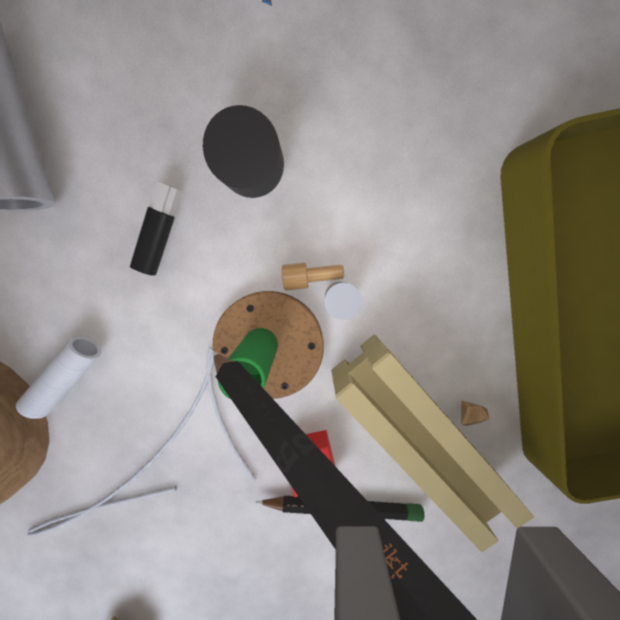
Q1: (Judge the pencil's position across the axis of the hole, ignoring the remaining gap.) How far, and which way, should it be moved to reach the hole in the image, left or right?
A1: 8.5 mm right
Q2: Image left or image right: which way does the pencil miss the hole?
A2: Image left
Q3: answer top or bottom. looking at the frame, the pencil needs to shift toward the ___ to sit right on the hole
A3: bottom
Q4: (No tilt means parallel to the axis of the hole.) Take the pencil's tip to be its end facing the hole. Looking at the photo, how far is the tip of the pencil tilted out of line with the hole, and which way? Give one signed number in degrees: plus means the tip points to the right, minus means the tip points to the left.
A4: -34°
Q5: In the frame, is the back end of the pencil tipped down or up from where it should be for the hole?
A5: down
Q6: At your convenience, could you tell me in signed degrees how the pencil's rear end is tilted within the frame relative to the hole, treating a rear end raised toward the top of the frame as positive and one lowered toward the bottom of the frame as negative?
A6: -6°
